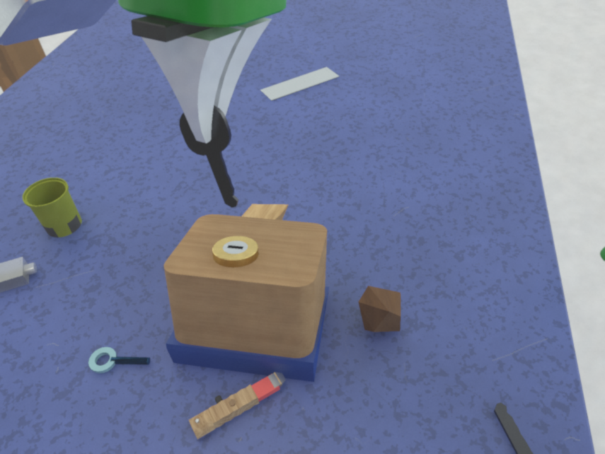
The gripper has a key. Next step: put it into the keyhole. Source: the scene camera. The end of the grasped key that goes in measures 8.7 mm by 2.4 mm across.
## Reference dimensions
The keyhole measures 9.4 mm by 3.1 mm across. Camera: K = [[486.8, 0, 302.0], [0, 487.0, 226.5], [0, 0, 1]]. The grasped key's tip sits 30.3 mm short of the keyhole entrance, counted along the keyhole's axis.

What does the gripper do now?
Swing the key's tail end 16° right and 7° to the near side, pivoting on its leading end. Shift the key 1 mm left and 6 mm to the far side. Then push it straight in.
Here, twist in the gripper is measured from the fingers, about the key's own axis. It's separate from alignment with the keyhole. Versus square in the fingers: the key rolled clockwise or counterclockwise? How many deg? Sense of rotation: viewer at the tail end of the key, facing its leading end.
Can't tell exactly from this view: probably between 11° clockwise and 19° counterclockwise. A closer look or another angle would help.
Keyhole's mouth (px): (235, 247)
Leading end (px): (234, 206)
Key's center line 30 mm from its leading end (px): (215, 155)
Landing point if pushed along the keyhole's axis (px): (237, 252)
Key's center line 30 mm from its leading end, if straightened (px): (231, 155)
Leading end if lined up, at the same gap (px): (232, 201)
